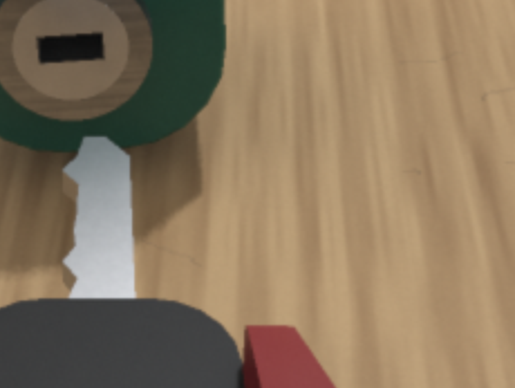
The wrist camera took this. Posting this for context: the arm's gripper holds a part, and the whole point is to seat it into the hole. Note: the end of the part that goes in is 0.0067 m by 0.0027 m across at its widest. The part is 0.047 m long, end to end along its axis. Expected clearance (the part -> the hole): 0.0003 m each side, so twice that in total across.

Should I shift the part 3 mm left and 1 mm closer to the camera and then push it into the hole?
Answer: No. Swing the part's back end 10 degrees closer to the camera, pivoting on its tip. Twist it 5 degrees counterclockwise, as seen from its back end. Then make that move, and guide it straight in.
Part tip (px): (94, 147)
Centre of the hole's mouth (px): (70, 48)
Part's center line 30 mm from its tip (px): (98, 373)
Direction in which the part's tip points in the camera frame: [0.00, -0.71, 0.71]
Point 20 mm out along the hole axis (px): (66, 138)
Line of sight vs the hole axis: 26 degrees
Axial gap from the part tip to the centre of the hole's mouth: 19 mm
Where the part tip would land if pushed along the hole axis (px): (96, 60)
